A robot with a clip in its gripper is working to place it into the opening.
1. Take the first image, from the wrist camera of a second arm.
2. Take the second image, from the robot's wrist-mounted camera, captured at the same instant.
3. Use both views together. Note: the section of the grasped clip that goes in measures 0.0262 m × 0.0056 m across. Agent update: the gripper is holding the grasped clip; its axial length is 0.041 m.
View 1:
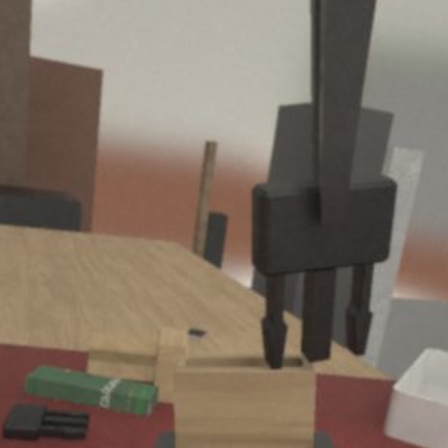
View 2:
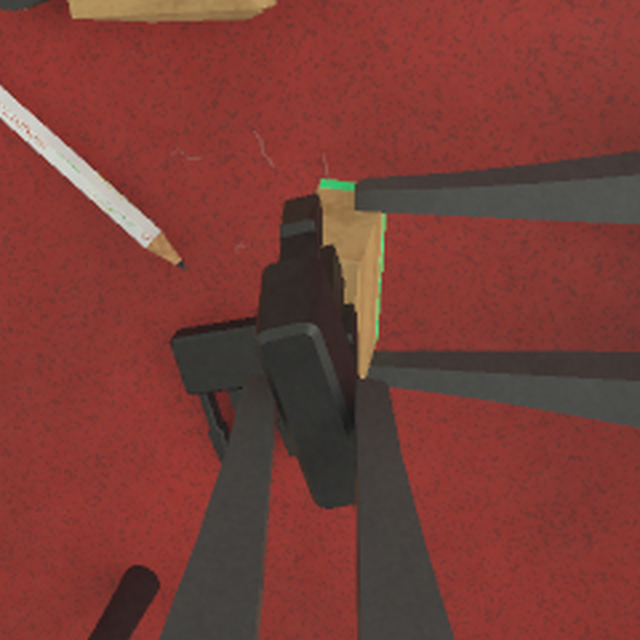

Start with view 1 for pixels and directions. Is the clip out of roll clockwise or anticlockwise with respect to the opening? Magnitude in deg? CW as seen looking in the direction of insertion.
Anticlockwise, 17 degrees

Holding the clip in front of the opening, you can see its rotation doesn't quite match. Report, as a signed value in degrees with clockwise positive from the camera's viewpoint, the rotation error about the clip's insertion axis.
-17 degrees

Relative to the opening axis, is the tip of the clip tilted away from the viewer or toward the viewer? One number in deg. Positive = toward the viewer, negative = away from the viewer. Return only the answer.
-11

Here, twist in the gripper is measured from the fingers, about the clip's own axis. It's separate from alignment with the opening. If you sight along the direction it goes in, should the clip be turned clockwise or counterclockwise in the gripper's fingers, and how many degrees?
Clockwise, 17 degrees

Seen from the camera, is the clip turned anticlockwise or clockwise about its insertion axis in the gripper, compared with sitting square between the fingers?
Anticlockwise
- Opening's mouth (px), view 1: (244, 362)
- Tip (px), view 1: (315, 357)
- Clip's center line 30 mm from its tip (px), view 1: (322, 233)
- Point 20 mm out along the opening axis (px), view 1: (244, 279)
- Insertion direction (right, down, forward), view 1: [0.01, 0.96, 0.30]
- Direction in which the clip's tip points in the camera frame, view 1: [0.02, 0.88, 0.47]
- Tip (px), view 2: (321, 259)
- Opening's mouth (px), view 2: (321, 341)
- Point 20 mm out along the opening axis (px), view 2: (294, 414)
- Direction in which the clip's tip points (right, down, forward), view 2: [0.07, -0.50, 0.86]
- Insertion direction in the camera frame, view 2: [0.26, -0.48, 0.84]
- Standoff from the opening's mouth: 1 mm
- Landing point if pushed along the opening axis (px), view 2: (323, 255)
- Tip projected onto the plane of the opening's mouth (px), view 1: (314, 362)

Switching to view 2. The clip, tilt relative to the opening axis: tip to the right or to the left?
Left
